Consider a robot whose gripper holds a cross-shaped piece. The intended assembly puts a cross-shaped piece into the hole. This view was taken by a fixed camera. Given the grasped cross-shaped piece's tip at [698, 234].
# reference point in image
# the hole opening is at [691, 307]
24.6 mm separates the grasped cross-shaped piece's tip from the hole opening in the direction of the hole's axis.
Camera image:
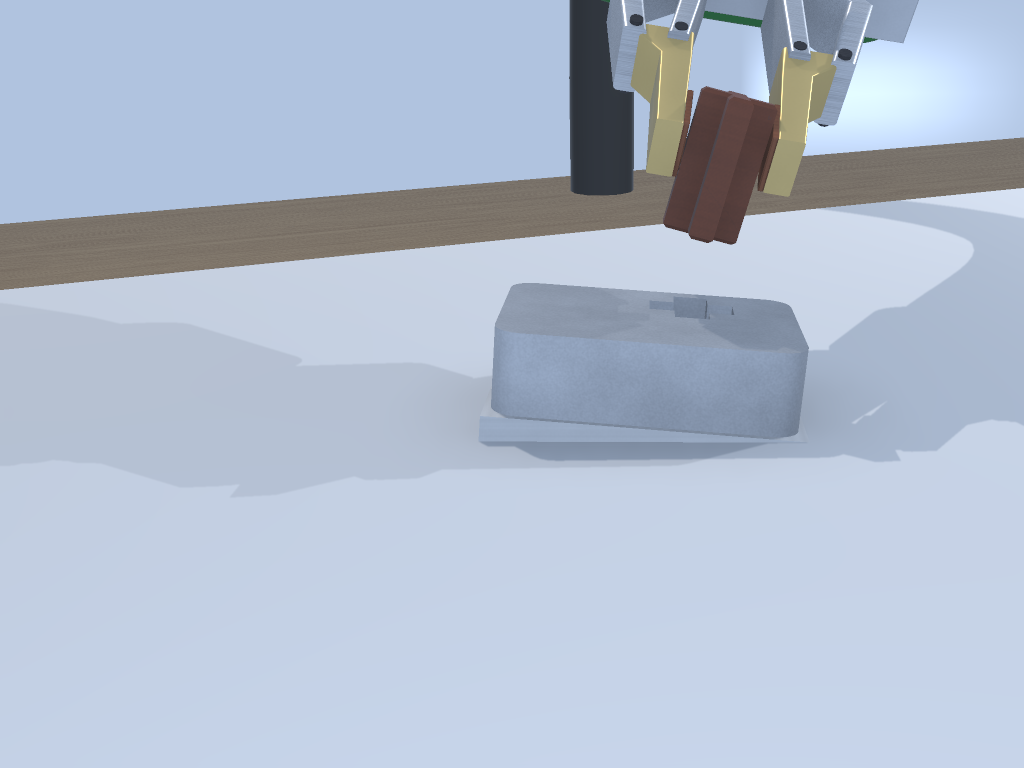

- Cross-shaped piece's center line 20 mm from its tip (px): [716, 174]
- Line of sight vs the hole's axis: 76°
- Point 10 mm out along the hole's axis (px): [694, 278]
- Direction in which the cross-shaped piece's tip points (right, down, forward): [-0.25, 0.92, 0.31]
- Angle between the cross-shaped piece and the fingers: 59°
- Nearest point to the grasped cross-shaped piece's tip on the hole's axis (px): [698, 234]
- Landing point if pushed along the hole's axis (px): [691, 307]
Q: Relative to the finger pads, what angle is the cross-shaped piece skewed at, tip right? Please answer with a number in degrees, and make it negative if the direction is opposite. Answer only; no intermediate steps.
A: -5
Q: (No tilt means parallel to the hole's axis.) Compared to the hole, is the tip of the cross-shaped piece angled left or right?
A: Left.
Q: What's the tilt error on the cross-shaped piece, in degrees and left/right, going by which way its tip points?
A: 11° left
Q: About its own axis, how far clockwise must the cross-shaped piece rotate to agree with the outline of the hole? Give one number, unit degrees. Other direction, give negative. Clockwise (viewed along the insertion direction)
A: 0
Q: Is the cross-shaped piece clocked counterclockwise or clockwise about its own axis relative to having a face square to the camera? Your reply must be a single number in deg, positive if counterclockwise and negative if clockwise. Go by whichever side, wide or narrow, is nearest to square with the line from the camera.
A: 5
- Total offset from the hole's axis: 0.2 mm
